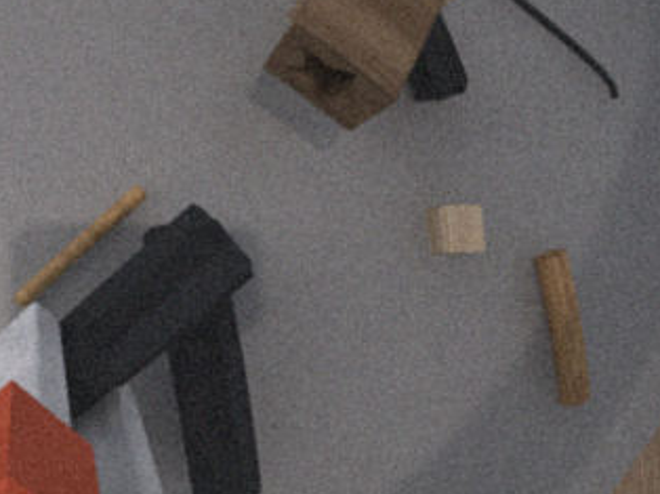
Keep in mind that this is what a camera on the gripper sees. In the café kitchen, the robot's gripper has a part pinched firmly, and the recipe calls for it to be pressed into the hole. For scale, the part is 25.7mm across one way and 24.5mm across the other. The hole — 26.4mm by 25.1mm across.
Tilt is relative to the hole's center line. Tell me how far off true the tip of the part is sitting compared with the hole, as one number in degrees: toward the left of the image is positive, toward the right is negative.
-15°

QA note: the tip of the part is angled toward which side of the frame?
Right

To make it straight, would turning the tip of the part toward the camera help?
No
